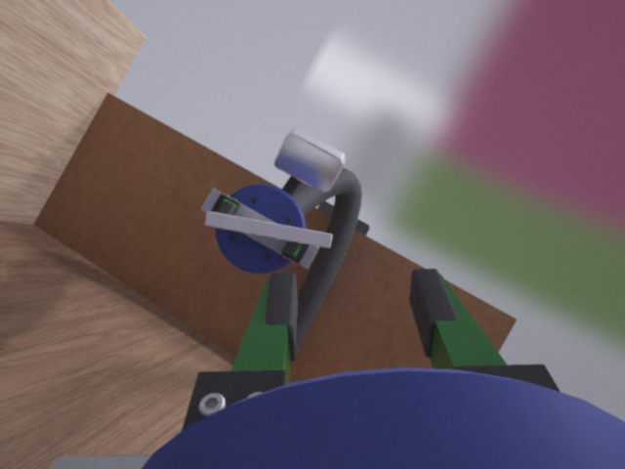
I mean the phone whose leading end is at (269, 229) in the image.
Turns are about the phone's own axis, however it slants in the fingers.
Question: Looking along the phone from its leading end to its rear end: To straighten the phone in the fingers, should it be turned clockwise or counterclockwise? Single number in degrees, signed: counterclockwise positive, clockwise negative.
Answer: -19

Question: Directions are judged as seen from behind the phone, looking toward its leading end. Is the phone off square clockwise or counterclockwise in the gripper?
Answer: Clockwise

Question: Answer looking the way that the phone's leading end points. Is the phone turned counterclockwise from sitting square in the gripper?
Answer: No

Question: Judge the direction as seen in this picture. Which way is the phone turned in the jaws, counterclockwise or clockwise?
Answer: Counterclockwise
